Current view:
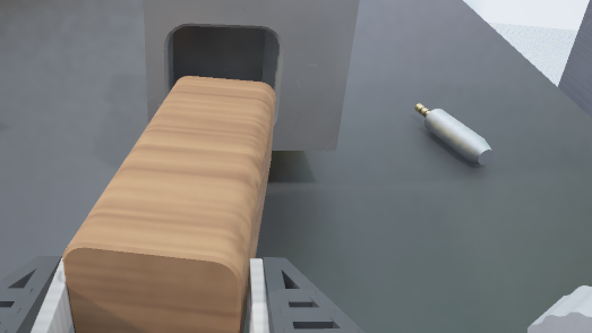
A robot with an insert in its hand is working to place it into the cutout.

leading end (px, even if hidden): (224, 125)
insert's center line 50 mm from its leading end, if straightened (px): (234, 227)
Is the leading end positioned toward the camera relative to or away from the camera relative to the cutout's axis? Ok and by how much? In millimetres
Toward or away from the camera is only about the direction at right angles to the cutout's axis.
away, 9.2 mm
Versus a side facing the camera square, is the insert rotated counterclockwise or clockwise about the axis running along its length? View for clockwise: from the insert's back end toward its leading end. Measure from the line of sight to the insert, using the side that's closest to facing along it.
counterclockwise
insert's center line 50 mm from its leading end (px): (187, 226)
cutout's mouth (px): (223, 83)
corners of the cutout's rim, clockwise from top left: (166, 26), (282, 30), (273, 133), (168, 131)
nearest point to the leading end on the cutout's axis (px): (224, 95)
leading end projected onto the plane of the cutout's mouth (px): (222, 111)
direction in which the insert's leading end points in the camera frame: [0.11, -0.49, 0.86]
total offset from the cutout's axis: 9.3 mm
